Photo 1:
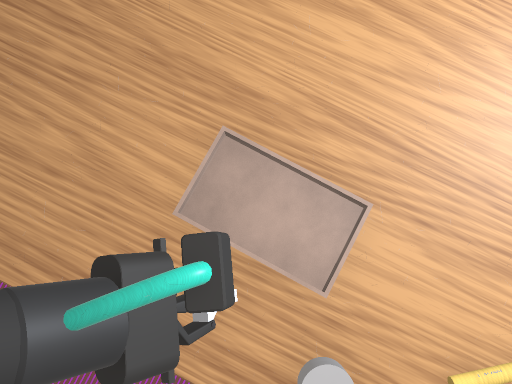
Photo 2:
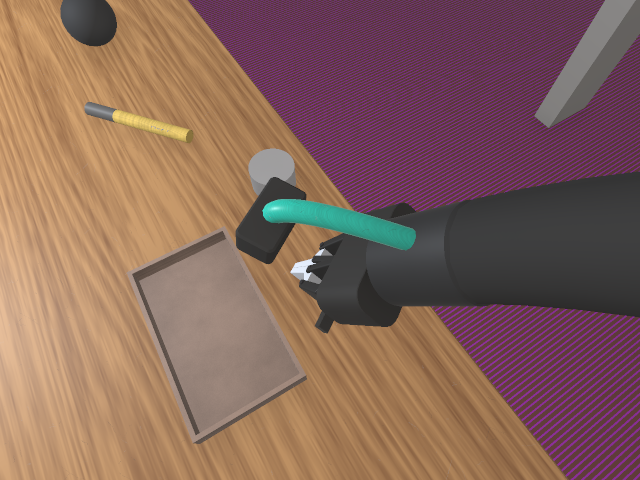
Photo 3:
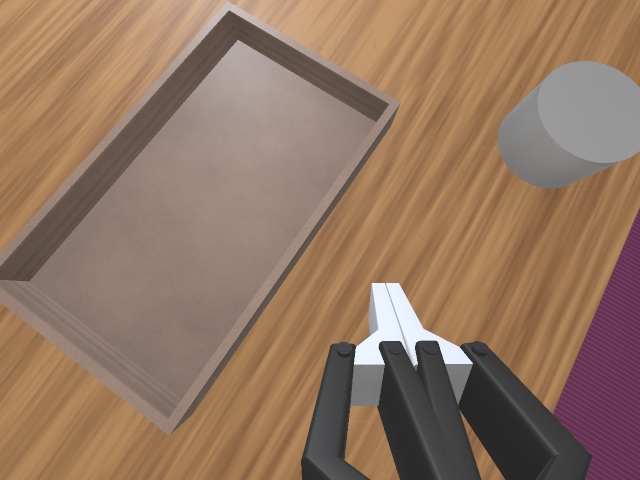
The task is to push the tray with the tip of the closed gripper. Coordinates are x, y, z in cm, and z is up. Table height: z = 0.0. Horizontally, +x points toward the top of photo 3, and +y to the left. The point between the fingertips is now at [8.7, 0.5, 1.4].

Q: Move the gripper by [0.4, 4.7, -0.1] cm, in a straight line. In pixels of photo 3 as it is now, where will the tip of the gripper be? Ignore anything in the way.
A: [272, 291]

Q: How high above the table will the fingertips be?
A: 1.3 cm

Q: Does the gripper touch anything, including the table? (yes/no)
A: yes
